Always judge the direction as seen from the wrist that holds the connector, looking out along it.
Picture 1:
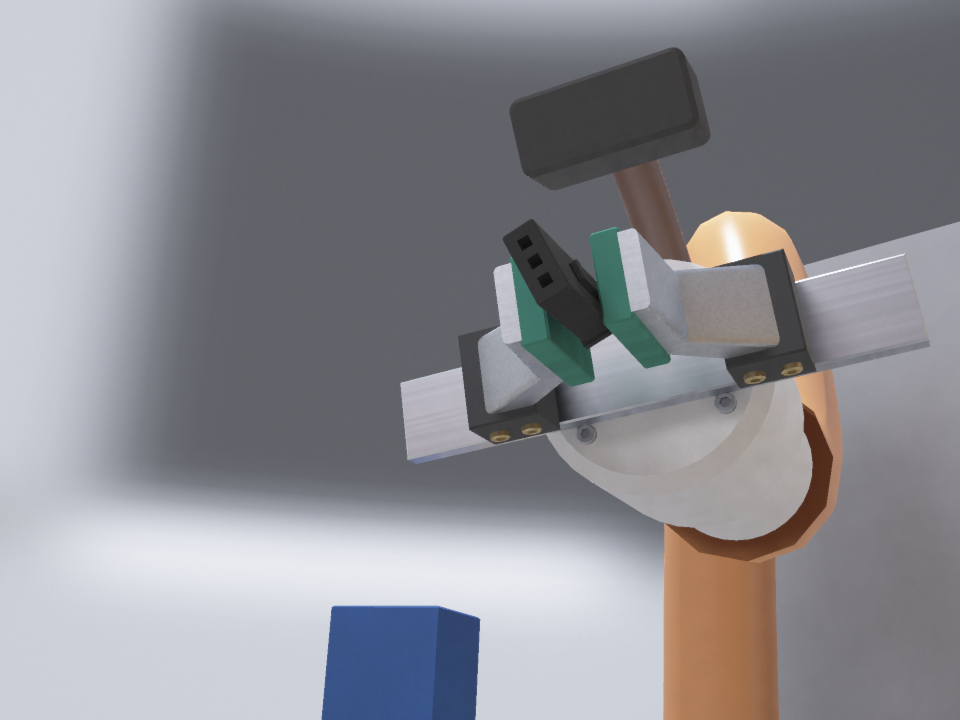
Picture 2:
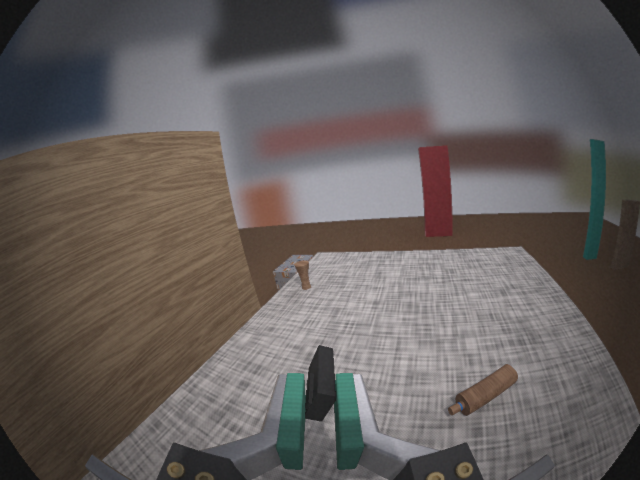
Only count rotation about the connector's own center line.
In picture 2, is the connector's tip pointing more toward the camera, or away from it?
away
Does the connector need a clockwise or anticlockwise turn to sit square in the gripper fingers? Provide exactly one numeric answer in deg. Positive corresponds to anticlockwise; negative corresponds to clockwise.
18
